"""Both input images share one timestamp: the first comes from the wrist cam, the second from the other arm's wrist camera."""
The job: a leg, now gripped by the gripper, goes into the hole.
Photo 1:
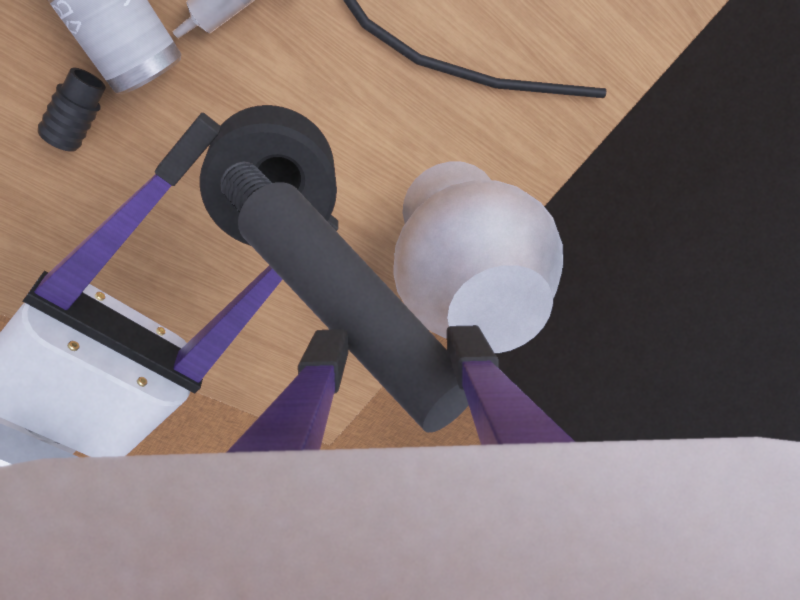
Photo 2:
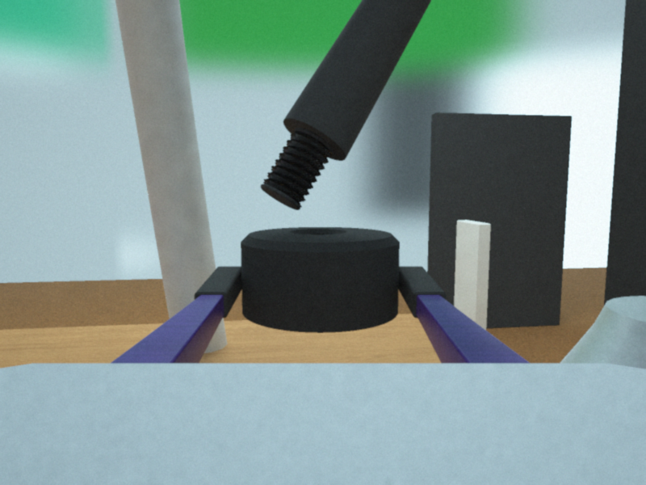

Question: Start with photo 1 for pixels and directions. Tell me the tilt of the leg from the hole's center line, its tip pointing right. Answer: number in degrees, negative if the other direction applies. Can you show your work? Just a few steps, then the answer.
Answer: Tip at (239, 180)
50 mm back along its center line: (312, 258)
If it were straight, that would be at (224, 247)
The difference has a component of 89.9 px right
At about 3.34 px/mm, that's 89.9 / 3.34 = 26.9 mm
Its back end leans asin(26.9 / 50) = 33° that way, so its tip points left
Answer: -33

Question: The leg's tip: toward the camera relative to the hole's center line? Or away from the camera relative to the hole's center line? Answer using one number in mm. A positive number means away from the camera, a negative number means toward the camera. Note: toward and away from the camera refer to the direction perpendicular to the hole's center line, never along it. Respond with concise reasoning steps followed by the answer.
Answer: Photo 1: tip at (239, 180), hole at (278, 179)
Photo 2: tip at (279, 198), hole at (318, 231)
Let g be the gap along the axis, d the offset away from photo 1's camera, and s the offset to the right in photo 1
s ≈ -13.9 mm
In photo 1 it looks 2.1 mm out along the axis: 0.39 g + 0.92 d + 0.07 s = 2.1
In photo 2 it looks 11.0 mm out along the axis: 0.99 g - 0.09 d + 0.05 s = 11.0
Solving: g = 11.7 mm, d = -1.6 mm
Answer: -1.6

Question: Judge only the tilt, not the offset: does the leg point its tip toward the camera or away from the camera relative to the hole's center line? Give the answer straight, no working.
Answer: Toward

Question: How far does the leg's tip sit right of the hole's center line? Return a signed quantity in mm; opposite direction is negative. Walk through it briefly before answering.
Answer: Tip at (239, 180), hole at (278, 179)
Gap along the axis ≈ 11.6 mm
Pushed straight in, it lands at (242, 168)
Its miss has a component of 37.7 px left
Scale that way ≈ 2.71 px/mm
Offset = 37.7 / 2.71 = 13.9 mm
Answer: -13.9
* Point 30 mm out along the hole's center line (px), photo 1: (275, 213)
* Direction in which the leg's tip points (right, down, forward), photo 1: [-0.60, -0.60, 0.52]
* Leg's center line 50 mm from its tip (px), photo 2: (352, 75)
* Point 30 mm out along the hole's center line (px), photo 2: (318, 144)
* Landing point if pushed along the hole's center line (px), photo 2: (279, 233)
